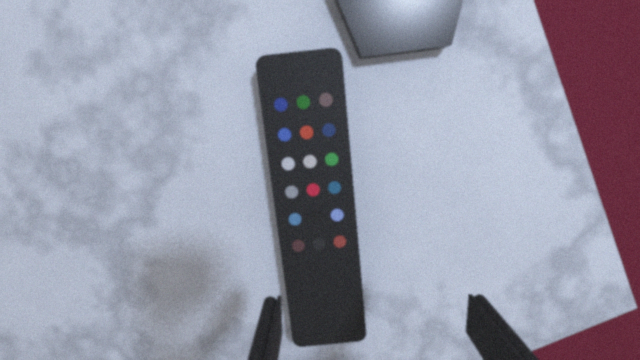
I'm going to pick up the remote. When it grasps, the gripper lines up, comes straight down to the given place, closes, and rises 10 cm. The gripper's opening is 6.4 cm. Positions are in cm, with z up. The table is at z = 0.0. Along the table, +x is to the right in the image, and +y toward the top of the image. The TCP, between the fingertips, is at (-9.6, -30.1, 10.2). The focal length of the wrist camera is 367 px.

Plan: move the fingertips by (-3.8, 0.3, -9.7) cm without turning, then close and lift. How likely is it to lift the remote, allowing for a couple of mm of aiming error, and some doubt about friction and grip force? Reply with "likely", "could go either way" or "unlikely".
unlikely

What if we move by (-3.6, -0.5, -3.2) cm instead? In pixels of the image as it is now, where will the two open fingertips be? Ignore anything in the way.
(207, 284) and (354, 283)

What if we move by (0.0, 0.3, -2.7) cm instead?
(288, 271) and (441, 270)

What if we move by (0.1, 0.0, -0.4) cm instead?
(284, 308) and (464, 307)
